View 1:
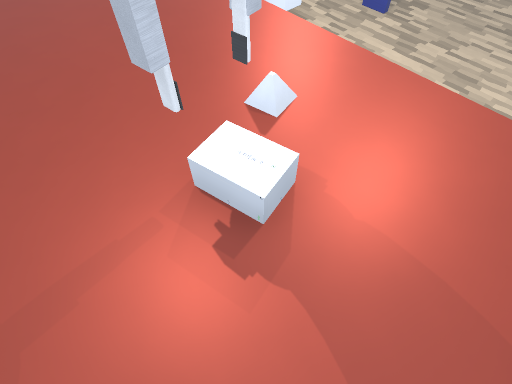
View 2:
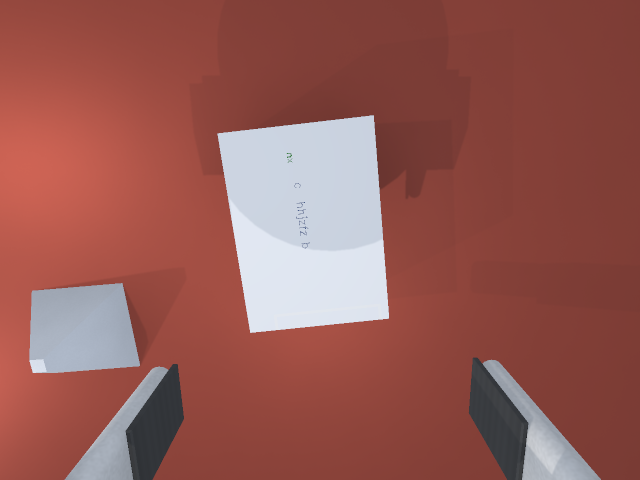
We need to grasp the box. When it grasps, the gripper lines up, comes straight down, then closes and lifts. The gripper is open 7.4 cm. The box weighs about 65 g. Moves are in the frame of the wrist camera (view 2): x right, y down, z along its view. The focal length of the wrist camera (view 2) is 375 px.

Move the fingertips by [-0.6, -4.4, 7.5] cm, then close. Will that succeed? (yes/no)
yes

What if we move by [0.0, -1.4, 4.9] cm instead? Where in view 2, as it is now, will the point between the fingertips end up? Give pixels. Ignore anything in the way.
[323, 302]

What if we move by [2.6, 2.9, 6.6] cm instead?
[383, 395]

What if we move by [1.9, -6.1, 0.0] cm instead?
[400, 149]
